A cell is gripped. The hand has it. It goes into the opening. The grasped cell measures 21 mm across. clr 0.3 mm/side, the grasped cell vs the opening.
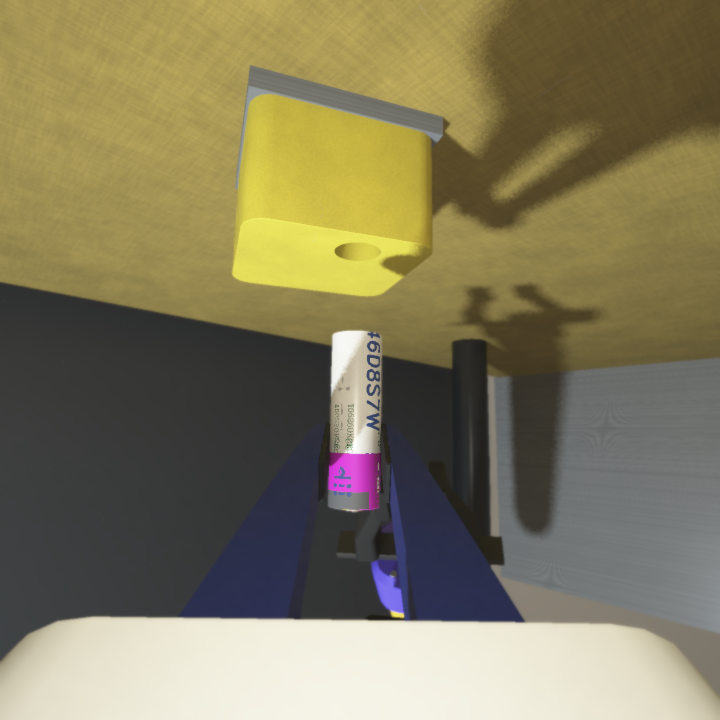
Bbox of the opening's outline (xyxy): [334, 242, 380, 260]
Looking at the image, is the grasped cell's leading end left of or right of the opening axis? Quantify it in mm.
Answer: 0.5 mm right
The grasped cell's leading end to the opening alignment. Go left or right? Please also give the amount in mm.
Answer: 0.5 mm left
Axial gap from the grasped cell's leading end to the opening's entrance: 42.0 mm
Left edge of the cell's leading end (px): (332, 335)
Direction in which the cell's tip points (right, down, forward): [0.02, -0.99, 0.17]
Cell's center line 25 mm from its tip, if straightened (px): (356, 394)
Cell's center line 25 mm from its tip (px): (356, 394)
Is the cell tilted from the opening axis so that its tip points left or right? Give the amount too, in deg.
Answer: 0.0°
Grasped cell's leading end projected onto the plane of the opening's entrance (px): (358, 242)
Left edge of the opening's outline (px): (334, 251)
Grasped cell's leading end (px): (357, 335)
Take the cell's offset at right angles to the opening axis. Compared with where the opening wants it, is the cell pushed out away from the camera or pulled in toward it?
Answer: Pulled in
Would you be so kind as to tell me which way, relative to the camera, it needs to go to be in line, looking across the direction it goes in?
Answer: Away from the camera
